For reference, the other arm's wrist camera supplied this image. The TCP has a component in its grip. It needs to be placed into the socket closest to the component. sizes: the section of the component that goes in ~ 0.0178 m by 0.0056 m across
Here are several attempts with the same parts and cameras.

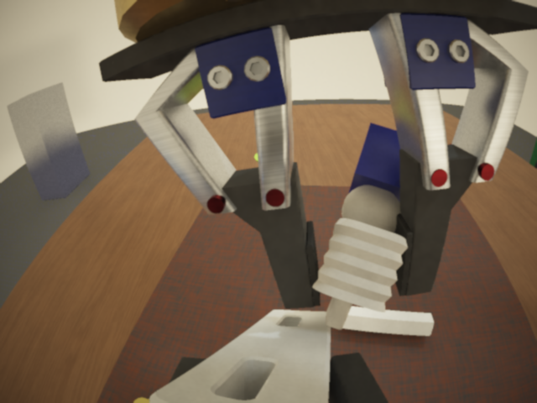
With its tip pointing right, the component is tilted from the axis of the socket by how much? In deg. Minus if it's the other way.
-19

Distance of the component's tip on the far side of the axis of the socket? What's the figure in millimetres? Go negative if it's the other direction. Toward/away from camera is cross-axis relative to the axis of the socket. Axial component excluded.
-6.5

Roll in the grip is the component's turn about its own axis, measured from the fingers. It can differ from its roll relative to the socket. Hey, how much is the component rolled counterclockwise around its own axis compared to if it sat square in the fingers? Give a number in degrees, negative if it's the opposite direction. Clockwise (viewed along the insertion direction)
0
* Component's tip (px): (333, 321)
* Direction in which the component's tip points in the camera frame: [-0.35, 0.93, -0.13]
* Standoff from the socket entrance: 1.3 mm

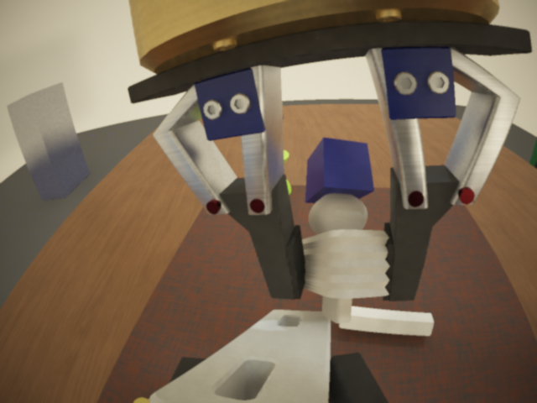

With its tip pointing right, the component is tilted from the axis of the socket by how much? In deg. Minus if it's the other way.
0

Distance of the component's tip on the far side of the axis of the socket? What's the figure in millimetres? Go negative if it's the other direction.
4.2

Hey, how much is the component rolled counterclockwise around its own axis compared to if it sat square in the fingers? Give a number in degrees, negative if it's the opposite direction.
27
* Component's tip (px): (335, 318)
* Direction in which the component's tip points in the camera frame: [-0.04, 0.97, -0.22]
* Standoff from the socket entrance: 0.2 mm

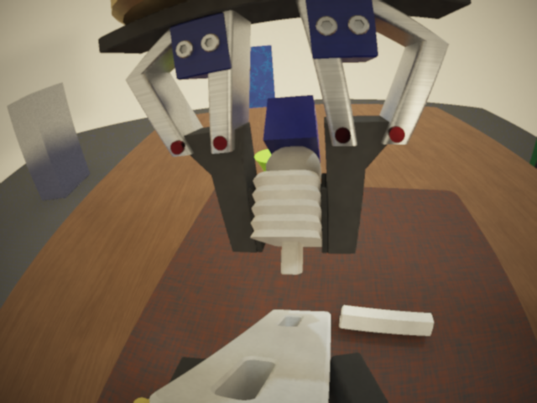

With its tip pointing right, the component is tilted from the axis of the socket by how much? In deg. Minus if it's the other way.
0

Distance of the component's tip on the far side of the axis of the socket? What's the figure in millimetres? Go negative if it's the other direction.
0.0

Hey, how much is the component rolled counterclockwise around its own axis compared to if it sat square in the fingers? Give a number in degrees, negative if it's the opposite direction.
0
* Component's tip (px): (292, 273)
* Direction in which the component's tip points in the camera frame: [-0.04, 0.97, -0.22]
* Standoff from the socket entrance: 17.2 mm
